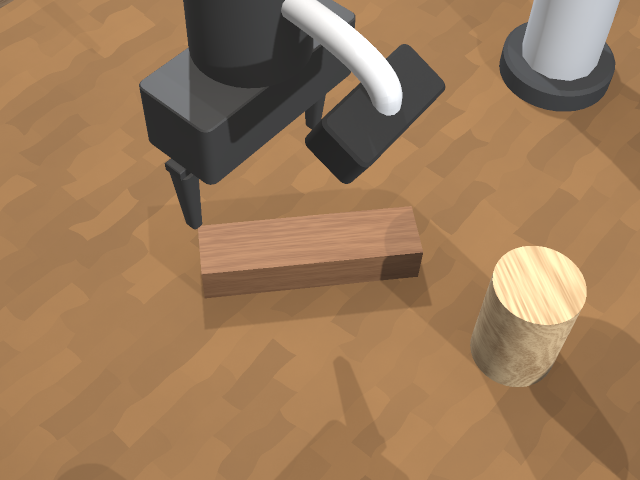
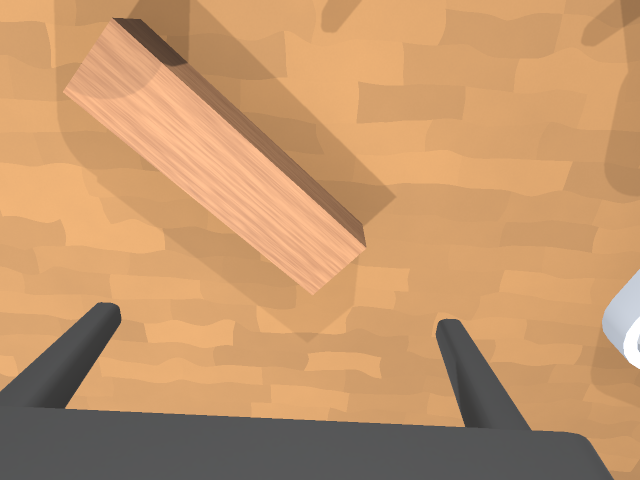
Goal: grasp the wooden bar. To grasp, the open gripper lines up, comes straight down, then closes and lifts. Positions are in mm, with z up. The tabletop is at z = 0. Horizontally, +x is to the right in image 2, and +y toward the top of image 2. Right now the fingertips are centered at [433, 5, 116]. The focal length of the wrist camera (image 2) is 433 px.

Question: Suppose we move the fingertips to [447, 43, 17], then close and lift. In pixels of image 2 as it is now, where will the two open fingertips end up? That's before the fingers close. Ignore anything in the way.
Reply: [225, 118] and [427, 129]

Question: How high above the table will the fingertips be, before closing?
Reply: 17 mm

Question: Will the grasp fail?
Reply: Yes
